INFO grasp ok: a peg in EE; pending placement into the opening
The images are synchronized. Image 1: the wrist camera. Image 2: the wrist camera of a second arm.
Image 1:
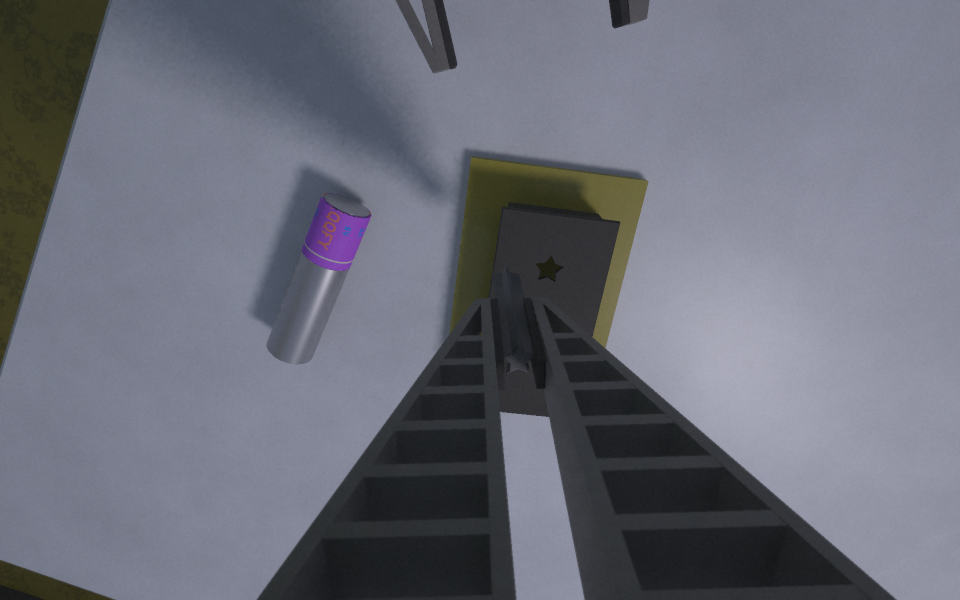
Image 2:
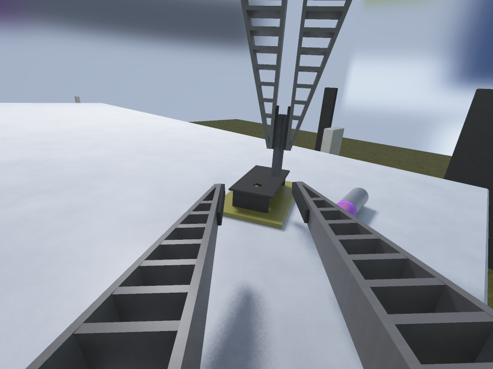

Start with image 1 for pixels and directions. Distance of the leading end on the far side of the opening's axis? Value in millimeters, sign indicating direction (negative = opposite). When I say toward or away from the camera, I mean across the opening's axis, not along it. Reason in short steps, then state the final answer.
Image 1: leading end at (505, 277), opening at (548, 269)
Image 2: leading end at (275, 176), opening at (257, 185)
Let g be the gap along the axis, d the offset away from image 1's camera, and s the offset to the right in image 1
s ≈ -14.8 mm
In image 1 it looks -2.4 mm out along the axis: 0.38 g + 0.92 d + 0.09 s = -2.4
In image 2 it looks 9.5 mm out along the axis: 0.93 g + 0.36 d - 0.05 s = 9.5
Solving: g = 11.7 mm, d = -6.0 mm
Answer: -6.0
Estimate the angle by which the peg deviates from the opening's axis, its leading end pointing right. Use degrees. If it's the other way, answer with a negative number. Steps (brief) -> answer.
Leading end at (505, 277)
50 mm back along its center line: (517, 353)
If it were straight, that would be at (517, 353)
The difference has a component of 0.0 px left
At about 4.11 px/mm, that's 0.0 / 4.11 = 0.0 mm
Its back end leans asin(0.0 / 50) = 0° that way
Answer: 0
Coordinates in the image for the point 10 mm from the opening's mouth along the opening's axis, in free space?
(552, 280)
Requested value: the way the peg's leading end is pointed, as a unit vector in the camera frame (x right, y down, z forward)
[-0.01, -0.41, 0.91]
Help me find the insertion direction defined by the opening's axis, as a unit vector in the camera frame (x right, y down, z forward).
[-0.01, -0.41, 0.91]
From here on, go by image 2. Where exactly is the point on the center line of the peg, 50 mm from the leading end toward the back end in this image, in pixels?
(282, 118)
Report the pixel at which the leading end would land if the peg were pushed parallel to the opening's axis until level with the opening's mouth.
(274, 187)
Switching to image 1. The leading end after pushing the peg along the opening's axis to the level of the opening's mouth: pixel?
(503, 265)
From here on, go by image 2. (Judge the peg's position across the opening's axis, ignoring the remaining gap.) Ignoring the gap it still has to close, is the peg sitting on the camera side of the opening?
Yes
